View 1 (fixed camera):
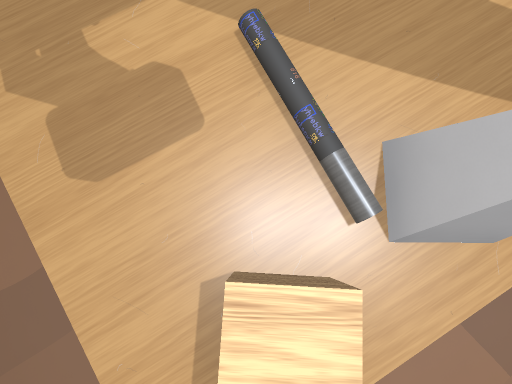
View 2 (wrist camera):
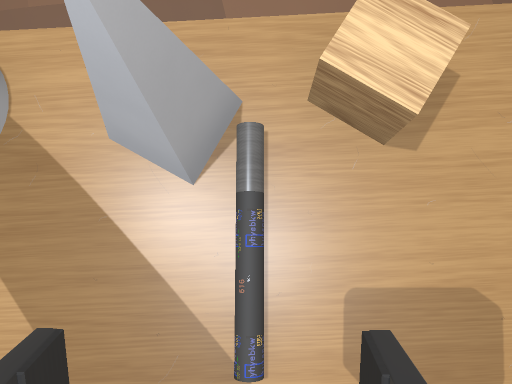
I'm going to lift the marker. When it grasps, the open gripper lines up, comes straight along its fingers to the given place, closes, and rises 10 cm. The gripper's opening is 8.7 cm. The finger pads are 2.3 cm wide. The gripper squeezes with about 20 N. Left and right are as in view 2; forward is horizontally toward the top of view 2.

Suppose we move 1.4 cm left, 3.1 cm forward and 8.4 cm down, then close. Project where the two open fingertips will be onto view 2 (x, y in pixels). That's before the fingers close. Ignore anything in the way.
(124, 255) and (291, 255)

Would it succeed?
No.
